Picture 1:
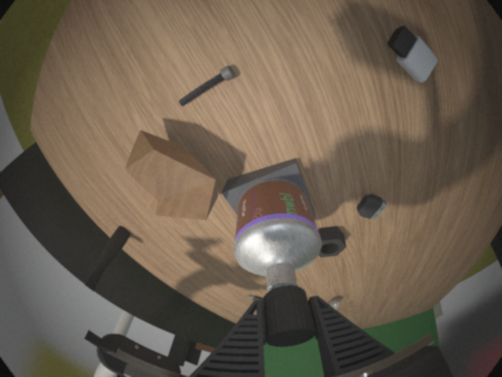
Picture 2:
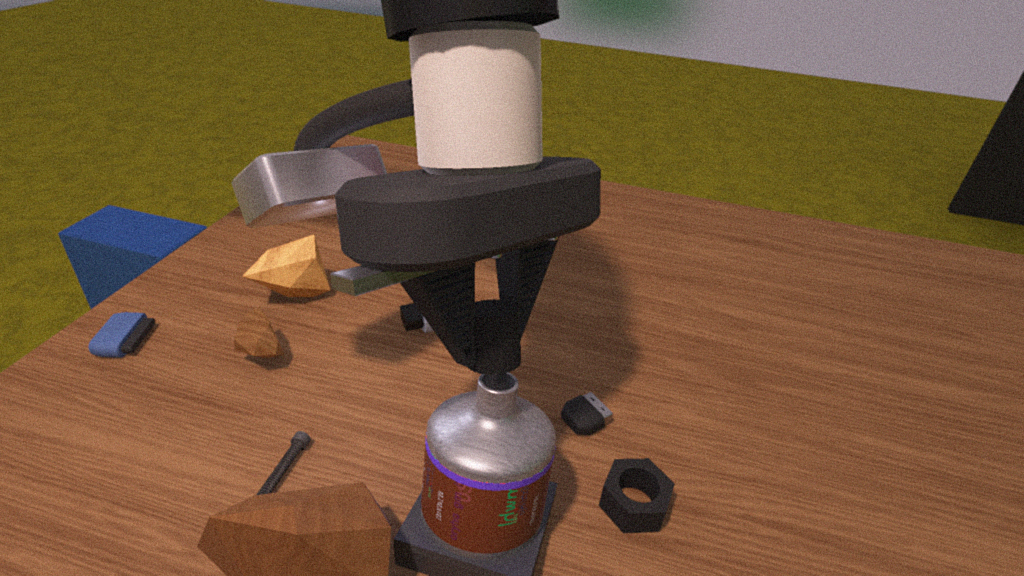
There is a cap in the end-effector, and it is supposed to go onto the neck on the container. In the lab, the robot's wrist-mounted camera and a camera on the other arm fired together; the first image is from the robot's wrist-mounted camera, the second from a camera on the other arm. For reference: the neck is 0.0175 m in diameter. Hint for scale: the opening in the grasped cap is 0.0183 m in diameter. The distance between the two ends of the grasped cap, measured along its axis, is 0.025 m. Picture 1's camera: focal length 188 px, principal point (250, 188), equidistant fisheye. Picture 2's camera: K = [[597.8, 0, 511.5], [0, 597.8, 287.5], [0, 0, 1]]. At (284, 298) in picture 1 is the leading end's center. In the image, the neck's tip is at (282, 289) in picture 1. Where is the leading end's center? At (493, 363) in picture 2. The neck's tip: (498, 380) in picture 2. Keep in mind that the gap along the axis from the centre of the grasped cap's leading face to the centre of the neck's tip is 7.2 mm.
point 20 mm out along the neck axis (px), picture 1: (285, 321)
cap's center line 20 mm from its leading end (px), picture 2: (491, 318)
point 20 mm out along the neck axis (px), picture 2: (503, 340)
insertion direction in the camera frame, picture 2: [-0.12, 0.90, 0.42]
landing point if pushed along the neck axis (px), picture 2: (492, 377)
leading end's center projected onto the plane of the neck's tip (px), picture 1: (283, 286)
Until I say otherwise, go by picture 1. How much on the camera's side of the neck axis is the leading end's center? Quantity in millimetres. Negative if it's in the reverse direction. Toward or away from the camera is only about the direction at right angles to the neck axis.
3.7
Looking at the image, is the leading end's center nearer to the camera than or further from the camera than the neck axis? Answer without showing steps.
nearer
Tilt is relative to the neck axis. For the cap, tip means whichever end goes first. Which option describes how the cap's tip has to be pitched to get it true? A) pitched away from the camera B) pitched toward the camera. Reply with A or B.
B
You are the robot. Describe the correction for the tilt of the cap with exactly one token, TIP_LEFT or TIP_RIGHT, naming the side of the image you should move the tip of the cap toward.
TIP_RIGHT
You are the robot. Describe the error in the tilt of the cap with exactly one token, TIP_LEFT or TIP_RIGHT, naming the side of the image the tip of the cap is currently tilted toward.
TIP_LEFT
